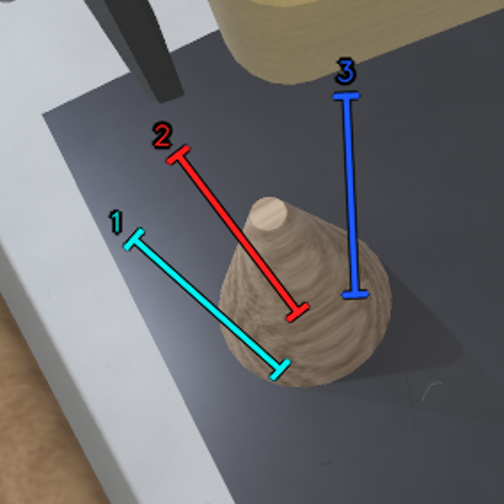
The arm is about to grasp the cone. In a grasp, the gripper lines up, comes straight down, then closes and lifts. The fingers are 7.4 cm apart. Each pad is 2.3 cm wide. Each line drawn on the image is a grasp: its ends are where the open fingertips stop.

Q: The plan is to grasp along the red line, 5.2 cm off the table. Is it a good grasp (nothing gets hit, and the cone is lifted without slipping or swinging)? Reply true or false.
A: true
